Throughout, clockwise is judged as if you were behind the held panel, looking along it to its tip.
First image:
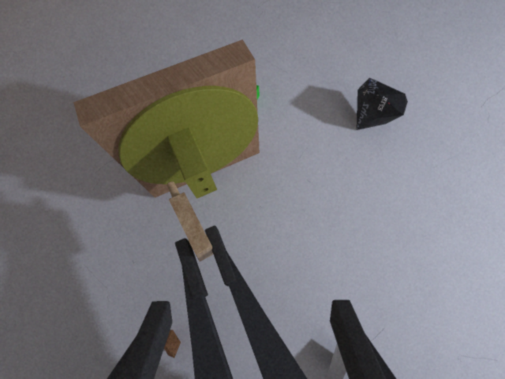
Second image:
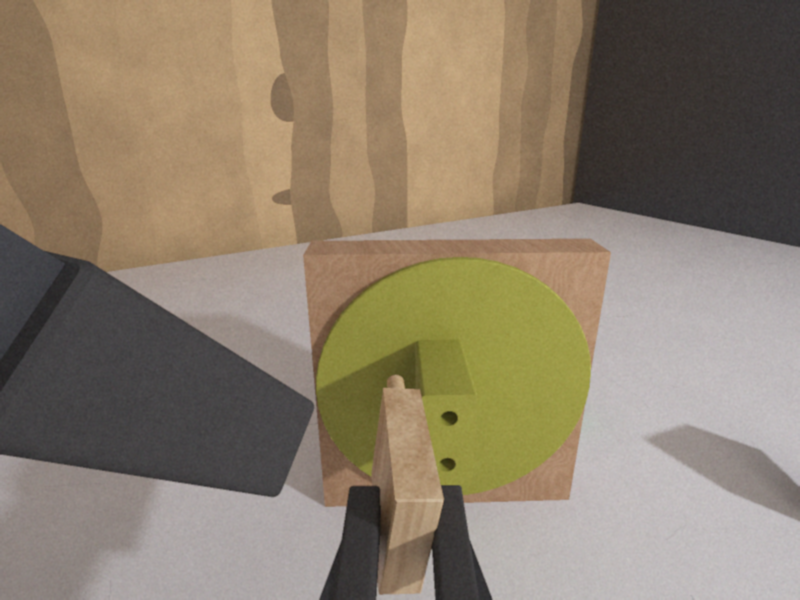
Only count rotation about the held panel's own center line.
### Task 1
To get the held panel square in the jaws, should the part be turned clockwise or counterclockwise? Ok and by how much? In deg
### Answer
counterclockwise, 8°
